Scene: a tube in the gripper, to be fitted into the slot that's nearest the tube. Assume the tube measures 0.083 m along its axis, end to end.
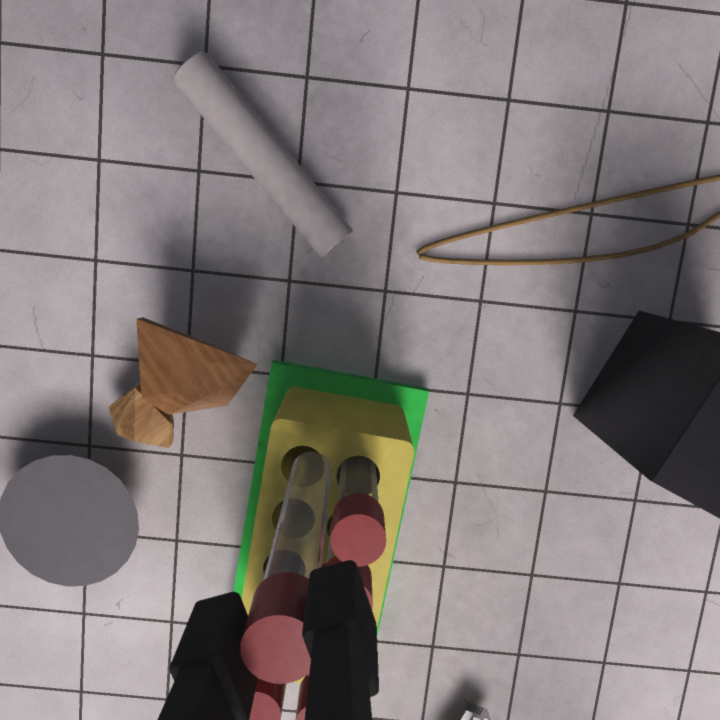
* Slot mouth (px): [302, 466]
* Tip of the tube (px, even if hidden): [311, 468]
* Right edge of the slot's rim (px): [324, 471]
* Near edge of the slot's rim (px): [307, 446]
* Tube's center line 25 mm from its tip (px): [305, 506]
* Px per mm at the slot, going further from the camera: 3.0
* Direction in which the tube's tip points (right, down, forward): [0.00, -0.24, 0.97]
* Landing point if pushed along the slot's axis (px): [314, 454]

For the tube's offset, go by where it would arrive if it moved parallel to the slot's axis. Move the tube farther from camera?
Yes

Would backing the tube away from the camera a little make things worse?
No

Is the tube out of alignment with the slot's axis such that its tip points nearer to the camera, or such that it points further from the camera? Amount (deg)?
3° nearer

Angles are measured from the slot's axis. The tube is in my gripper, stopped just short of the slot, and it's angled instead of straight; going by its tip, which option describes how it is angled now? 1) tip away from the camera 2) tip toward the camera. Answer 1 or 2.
2

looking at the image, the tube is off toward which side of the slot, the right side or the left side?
the right side

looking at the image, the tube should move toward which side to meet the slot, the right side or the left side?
the left side
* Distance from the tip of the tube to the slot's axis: 5.5 mm
